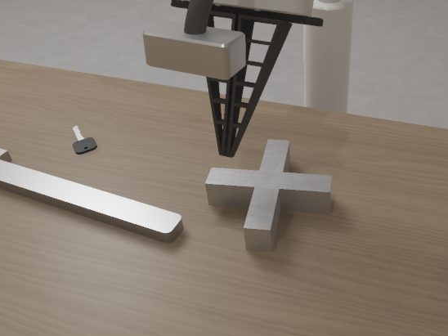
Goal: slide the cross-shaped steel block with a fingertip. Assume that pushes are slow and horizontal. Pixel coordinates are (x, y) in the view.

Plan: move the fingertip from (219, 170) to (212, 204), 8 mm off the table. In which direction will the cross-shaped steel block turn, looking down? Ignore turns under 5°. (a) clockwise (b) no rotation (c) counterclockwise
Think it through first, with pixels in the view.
In the view, it goes mostly down.
The center of mass is at (269, 190). Projected to the push's height, it's at (270, 195).
The push's line passes left of the center of mass.
Pushing down, left of the center of mass, turns it counterclockwise.
Answer: c
